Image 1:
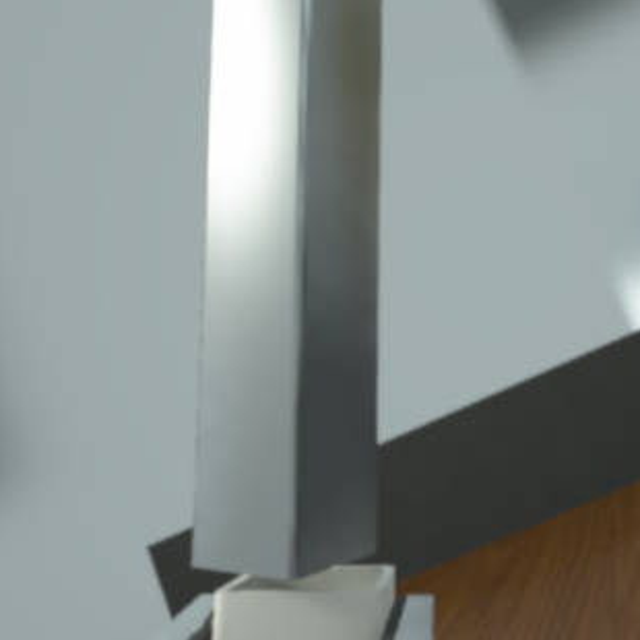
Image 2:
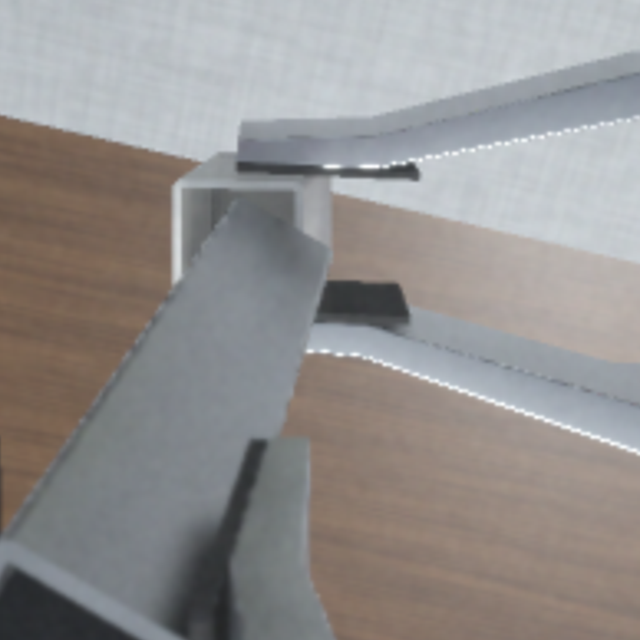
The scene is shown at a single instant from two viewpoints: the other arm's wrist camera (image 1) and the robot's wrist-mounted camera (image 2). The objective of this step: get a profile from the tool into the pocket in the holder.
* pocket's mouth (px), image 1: [312, 578]
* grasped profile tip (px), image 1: [286, 558]
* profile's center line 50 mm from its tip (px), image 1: [295, 230]
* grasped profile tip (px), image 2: [258, 271]
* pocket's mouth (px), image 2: [238, 247]
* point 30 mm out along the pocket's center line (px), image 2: [191, 296]
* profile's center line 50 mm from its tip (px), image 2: [209, 372]
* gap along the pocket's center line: 3.6 mm
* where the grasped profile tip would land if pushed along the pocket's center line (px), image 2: [262, 266]
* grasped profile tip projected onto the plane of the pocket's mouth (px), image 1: [285, 583]
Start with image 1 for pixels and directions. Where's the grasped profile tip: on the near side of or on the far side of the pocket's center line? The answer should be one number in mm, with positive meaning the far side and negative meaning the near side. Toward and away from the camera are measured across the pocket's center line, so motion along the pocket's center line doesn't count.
-3.8
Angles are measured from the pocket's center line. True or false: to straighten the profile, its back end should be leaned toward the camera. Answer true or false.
false
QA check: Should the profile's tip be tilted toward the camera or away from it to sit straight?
The tip should be tilted 5° toward the camera.
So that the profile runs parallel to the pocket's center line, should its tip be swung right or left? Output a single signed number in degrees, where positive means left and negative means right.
1
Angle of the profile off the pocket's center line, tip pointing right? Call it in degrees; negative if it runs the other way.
1
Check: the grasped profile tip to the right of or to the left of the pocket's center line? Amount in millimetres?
left, 4.0 mm
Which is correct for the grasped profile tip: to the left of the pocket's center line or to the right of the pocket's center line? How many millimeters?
left, 4.0 mm
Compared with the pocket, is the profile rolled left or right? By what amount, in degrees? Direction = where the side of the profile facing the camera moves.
left, 30 degrees
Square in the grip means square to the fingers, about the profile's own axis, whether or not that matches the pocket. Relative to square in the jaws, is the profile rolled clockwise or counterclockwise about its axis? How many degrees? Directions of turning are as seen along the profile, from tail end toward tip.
clockwise, 30 degrees
